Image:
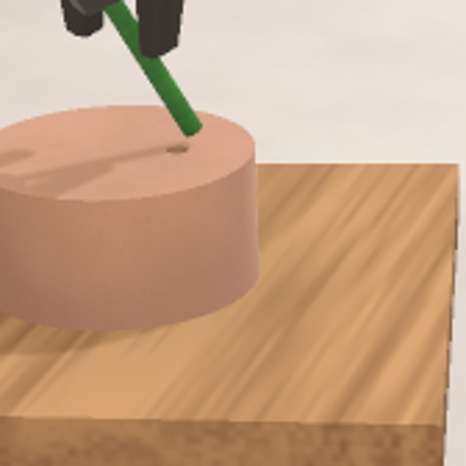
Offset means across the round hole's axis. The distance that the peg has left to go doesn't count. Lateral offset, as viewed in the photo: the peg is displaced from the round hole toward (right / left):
Right

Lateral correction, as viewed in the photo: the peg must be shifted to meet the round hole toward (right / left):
Left

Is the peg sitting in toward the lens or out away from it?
out

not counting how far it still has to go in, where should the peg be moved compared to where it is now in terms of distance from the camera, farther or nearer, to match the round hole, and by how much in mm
nearer, 5 mm

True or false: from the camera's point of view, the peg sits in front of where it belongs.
False

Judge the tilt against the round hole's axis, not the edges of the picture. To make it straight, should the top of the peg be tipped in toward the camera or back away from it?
It should be tipped 12 degrees back away from the camera.

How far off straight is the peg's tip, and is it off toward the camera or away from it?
12°, away from the camera

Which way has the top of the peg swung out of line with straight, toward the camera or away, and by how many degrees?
Toward the camera, 12°

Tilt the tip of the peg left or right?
Left

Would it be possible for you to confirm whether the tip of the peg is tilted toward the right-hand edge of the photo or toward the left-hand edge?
It is tilted toward the right-hand edge.
